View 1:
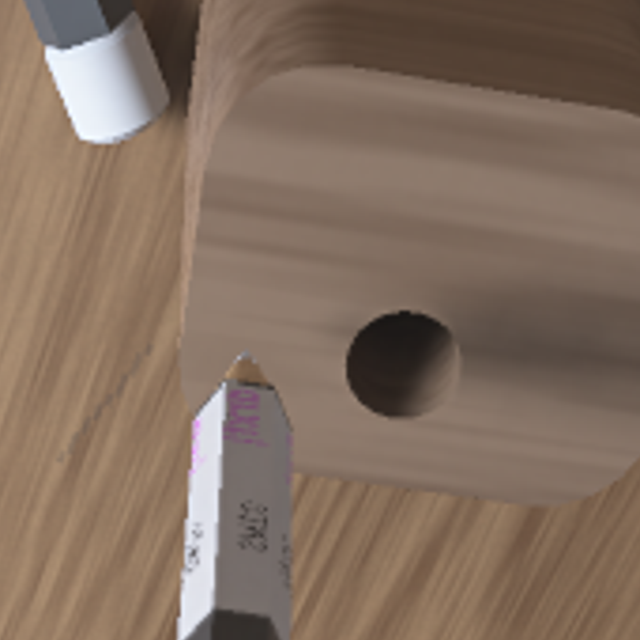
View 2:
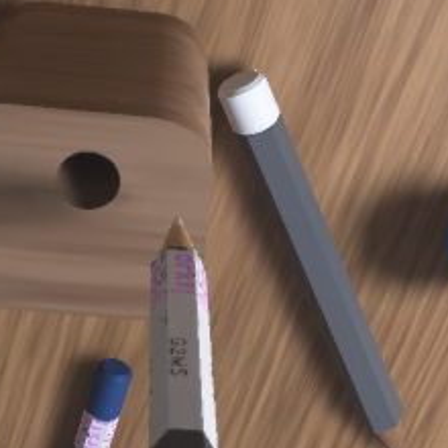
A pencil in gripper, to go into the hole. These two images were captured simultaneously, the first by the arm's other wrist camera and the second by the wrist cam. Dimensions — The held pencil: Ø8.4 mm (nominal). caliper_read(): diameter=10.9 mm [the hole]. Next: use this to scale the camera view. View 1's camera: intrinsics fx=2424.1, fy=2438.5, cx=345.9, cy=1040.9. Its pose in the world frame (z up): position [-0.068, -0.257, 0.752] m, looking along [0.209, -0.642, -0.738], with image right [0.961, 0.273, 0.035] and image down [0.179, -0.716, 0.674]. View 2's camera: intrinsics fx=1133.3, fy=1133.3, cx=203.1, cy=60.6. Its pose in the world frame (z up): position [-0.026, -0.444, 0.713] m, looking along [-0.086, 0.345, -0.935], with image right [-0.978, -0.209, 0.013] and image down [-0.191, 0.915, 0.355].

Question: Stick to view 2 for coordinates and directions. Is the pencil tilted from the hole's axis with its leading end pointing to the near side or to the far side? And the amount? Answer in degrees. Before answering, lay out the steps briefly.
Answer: Leading end at (176, 218)
30 mm back along its center line: (179, 334)
If it were straight, that would be at (174, 324)
The difference has a component of 9.6 px to the far side
At about 6.16 px/mm, that's 9.6 / 6.16 = 1.6 mm
Its rear end leans asin(1.6 / 30) = 3° that way, so its leading end points to the near side
So: near side, 3°
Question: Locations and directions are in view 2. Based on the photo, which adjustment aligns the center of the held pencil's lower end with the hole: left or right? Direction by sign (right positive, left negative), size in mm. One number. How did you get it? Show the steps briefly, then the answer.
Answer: Leading end at (176, 218), hole at (87, 180)
Gap along the axis ≈ 6.6 mm
Pushed straight in, it lands at (177, 199)
Its miss has a component of 90.6 px right
Scale that way ≈ 5.98 px/mm
Offset = 90.6 / 5.98 = 15.2 mm
So: -15.2
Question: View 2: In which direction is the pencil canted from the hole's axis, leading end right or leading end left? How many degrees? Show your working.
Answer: Leading end at (176, 218)
30 mm back along its center line: (179, 334)
If it were straight, that would be at (174, 324)
The difference has a component of 6.4 px right
At about 7.22 px/mm, that's 6.4 / 7.22 = 0.9 mm
Its rear end leans asin(0.9 / 30) = 2° that way, so its leading end points left
So: left, 2°
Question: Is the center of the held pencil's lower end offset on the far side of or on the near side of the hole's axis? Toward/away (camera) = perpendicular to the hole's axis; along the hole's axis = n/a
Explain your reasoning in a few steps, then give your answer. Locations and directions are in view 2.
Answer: View 2: leading end at (176, 218), hole at (87, 180)
View 1: leading end at (246, 355), hole at (403, 365)
Let g be the gap along the axis, d the offset away from view 2's camera, and s the offset to the right in view 2
s ≈ 15.2 mm
In view 2 it looks 3.6 mm out along the axis: 0.46 g + 0.89 d - 0.08 s = 3.6
In view 1 it looks -2.7 mm out along the axis: 0.46 g - 0.85 d - 0.26 s = -2.7
Solving: g = 6.5 mm, d = 2.0 mm
So: far side
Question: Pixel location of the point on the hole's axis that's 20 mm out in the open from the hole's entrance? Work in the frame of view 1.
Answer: (415, 474)
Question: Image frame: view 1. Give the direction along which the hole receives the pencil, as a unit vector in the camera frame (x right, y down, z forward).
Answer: [-0.04, -0.67, 0.74]
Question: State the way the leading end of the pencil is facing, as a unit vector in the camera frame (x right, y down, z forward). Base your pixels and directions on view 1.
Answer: [-0.01, -0.63, 0.77]
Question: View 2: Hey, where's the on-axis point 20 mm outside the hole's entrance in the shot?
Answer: (76, 241)
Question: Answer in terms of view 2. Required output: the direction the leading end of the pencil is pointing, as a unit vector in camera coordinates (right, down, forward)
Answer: [-0.04, -0.41, 0.91]
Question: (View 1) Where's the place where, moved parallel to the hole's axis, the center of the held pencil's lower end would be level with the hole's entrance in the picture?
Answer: (246, 321)
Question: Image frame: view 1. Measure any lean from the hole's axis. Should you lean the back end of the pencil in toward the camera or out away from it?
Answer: away
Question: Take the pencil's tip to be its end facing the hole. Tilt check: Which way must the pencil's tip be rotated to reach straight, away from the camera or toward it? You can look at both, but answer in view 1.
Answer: The tip must be rotated 3° toward the camera.
